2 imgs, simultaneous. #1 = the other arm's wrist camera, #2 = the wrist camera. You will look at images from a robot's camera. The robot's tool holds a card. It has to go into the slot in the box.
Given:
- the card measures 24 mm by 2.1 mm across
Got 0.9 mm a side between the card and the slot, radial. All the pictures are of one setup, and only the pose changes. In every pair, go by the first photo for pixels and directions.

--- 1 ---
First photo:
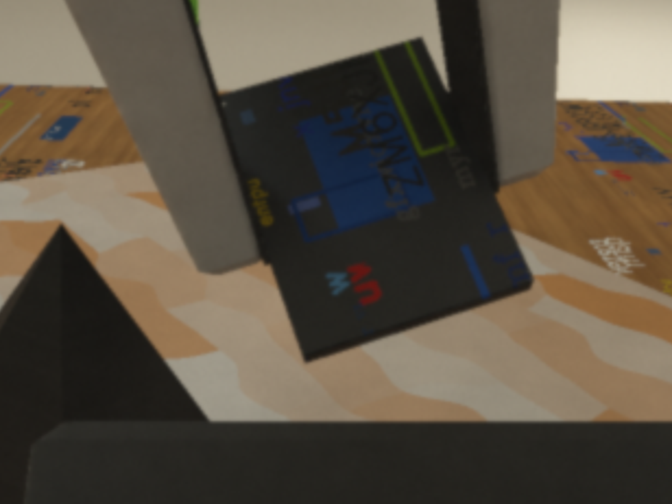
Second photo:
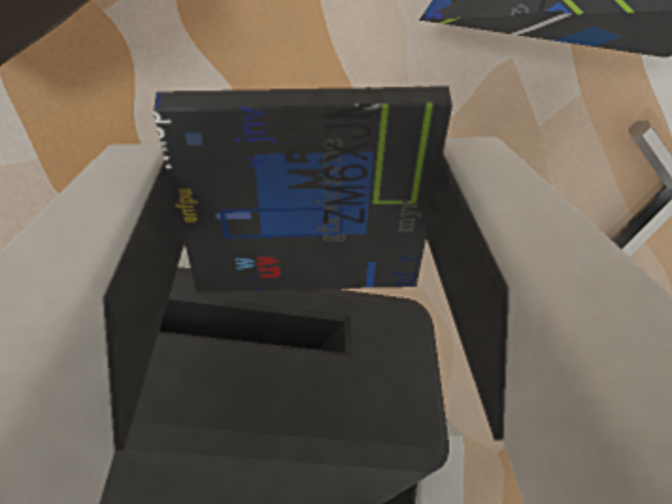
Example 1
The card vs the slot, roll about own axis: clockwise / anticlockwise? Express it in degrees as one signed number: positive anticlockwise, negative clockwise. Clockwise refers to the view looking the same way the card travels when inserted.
0
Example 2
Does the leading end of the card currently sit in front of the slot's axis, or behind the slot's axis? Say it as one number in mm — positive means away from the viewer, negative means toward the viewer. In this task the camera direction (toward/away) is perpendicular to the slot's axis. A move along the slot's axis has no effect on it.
0

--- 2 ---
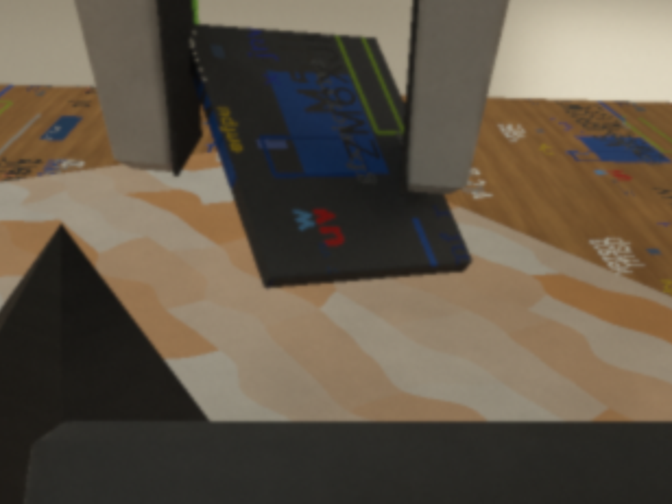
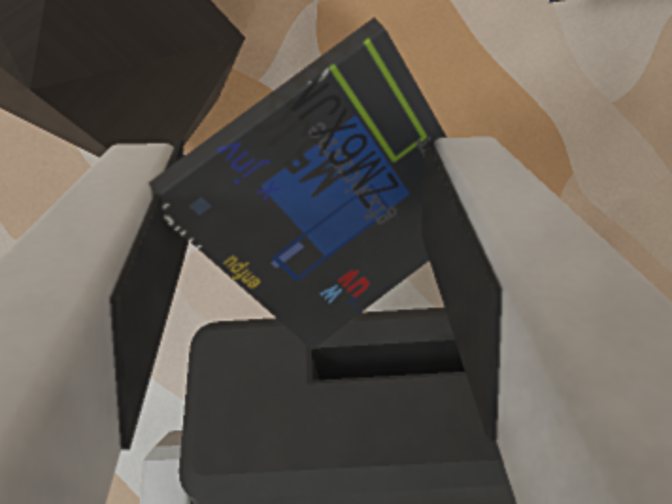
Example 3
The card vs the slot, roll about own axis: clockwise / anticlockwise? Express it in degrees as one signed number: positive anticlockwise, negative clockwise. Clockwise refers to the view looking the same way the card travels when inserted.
26
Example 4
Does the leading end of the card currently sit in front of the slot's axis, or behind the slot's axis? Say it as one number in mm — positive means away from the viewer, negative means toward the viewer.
1
